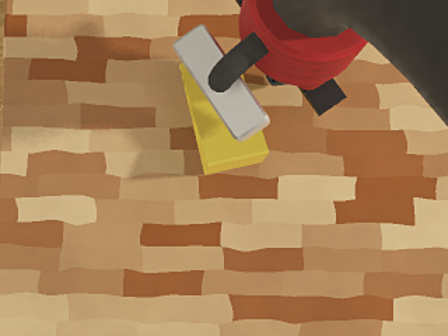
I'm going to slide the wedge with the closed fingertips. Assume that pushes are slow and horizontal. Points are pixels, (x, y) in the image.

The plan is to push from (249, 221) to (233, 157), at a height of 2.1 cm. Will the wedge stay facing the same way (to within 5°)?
Yes
